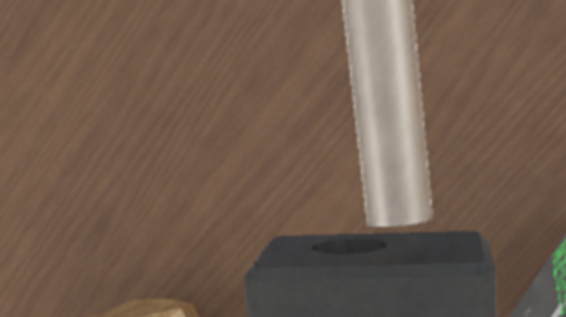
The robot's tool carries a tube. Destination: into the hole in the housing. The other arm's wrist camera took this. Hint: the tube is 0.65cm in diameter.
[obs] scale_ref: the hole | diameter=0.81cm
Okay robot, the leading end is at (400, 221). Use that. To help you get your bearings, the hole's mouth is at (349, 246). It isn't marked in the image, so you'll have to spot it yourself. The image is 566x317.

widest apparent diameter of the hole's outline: 75 px
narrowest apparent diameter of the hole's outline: 15 px
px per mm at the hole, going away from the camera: 1.9
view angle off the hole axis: 78.5°
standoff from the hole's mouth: 4.1 mm
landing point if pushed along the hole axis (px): (401, 262)
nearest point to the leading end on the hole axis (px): (347, 207)

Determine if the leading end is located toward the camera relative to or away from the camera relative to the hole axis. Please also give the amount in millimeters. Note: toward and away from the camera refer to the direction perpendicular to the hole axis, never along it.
toward, 9.1 mm

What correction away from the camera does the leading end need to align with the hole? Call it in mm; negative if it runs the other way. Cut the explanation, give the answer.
9.1

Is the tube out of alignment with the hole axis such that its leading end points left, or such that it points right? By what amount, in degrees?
right, 3.9°

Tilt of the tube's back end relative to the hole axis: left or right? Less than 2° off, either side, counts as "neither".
left

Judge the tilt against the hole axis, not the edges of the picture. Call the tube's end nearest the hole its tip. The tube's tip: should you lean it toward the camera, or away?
away

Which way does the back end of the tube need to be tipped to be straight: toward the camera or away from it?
The back end needs to be tipped toward the camera.

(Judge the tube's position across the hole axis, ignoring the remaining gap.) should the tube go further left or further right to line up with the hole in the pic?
further left
